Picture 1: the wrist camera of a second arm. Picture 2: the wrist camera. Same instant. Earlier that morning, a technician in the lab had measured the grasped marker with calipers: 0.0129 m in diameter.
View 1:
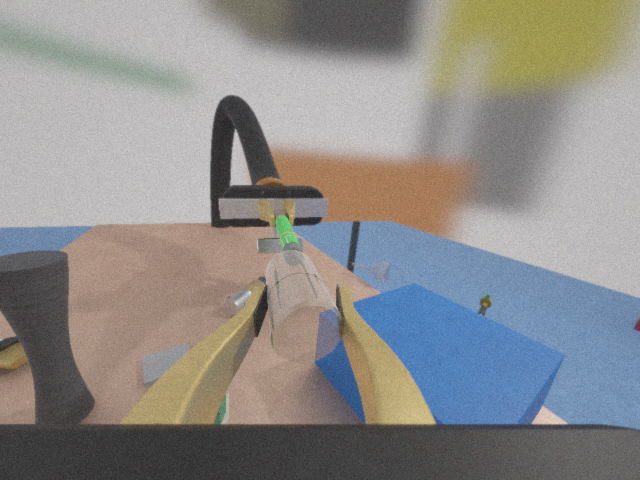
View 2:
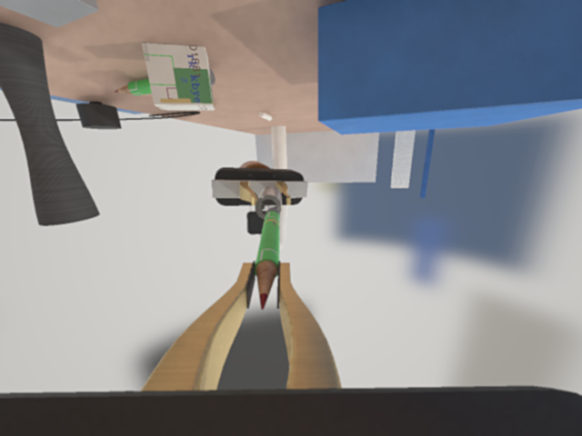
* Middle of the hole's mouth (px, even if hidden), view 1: [290, 272]
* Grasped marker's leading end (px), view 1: [294, 257]
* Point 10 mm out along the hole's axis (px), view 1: [287, 265]
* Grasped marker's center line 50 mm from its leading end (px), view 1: [286, 234]
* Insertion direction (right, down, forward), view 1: [0.25, 0.30, -0.92]
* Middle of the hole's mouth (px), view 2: [268, 207]
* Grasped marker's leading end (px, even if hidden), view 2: [272, 213]
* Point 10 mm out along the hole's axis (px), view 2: [267, 210]
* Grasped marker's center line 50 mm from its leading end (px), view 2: [270, 234]
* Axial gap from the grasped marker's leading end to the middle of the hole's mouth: 20 mm
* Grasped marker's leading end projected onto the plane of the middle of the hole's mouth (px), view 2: [273, 208]
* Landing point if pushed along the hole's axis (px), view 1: [299, 270]

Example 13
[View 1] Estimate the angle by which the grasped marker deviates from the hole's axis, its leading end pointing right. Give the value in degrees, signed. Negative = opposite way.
-0.9

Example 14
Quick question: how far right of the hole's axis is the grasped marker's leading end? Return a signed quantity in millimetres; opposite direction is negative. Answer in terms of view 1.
5

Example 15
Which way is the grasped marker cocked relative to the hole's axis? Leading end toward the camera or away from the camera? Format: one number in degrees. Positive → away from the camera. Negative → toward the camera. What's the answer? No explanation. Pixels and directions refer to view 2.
-0.4
